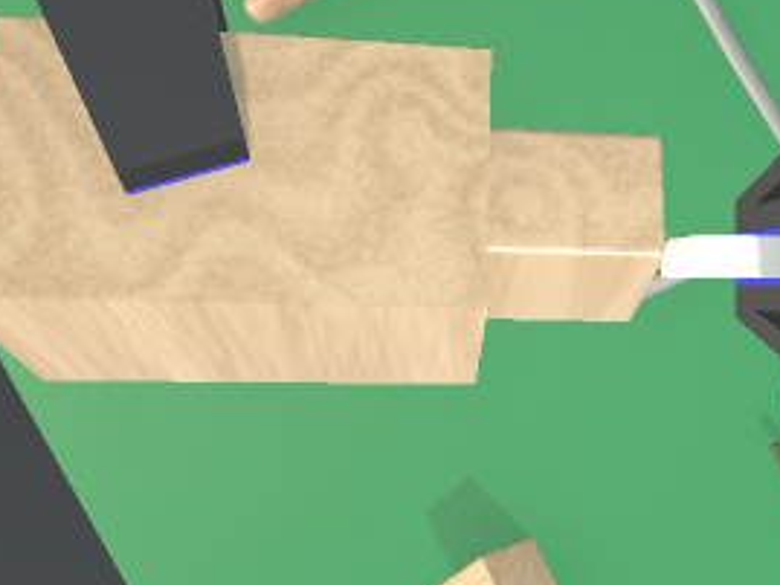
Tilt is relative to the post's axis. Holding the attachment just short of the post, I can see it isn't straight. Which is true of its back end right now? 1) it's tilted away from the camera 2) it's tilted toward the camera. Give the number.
1

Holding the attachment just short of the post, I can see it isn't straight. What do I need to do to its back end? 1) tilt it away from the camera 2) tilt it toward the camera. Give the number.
2

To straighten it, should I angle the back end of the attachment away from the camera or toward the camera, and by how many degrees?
Toward the camera, 2 degrees

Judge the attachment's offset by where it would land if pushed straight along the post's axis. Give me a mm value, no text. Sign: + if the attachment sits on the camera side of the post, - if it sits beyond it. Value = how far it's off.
6.7

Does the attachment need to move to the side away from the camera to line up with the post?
Yes

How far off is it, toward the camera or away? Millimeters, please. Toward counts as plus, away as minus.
+6.7 mm

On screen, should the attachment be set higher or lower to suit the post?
lower

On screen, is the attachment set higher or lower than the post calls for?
higher

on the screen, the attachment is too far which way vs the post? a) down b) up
b

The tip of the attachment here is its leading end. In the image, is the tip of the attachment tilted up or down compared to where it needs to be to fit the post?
down
